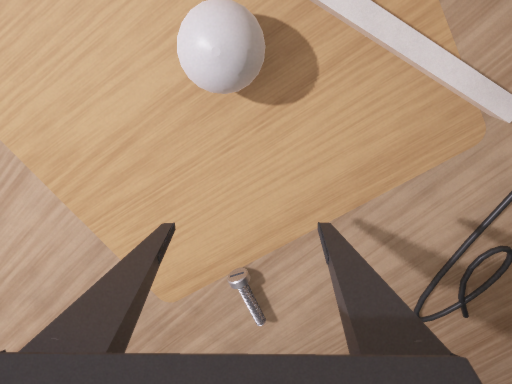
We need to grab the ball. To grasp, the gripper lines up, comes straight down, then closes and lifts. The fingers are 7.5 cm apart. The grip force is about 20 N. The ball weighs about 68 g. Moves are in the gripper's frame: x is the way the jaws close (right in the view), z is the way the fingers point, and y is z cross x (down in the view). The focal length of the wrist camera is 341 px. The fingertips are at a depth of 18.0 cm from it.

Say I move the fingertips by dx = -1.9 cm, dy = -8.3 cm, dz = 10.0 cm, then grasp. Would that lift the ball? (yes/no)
yes
